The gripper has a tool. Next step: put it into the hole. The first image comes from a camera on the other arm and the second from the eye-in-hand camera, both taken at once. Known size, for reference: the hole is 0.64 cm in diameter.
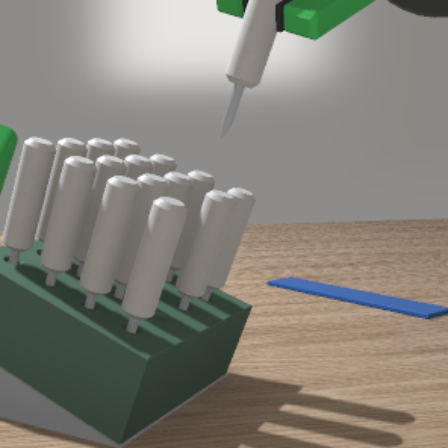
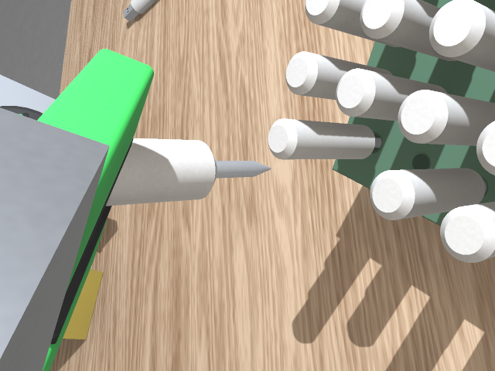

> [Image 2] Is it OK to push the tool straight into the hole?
Not yet. Shift the tool 1.0 mm to the far side. Then push it straight in.
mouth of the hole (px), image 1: [159, 316]
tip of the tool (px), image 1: [221, 138]
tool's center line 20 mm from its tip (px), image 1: [240, 82]
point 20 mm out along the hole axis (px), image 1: [174, 270]
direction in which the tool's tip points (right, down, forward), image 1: [-0.29, 0.88, 0.37]
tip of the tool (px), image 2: [270, 168]
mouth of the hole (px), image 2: [419, 163]
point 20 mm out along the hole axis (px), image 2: [387, 163]
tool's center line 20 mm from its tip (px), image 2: [201, 169]
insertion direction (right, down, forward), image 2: [0.75, -0.04, 0.66]
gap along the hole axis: 72.4 mm
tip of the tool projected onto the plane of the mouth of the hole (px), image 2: [422, 165]
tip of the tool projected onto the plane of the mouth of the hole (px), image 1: [161, 316]
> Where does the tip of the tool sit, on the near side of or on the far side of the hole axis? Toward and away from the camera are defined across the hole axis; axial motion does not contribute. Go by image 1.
far side
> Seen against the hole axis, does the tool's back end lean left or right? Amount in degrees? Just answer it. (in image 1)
0°
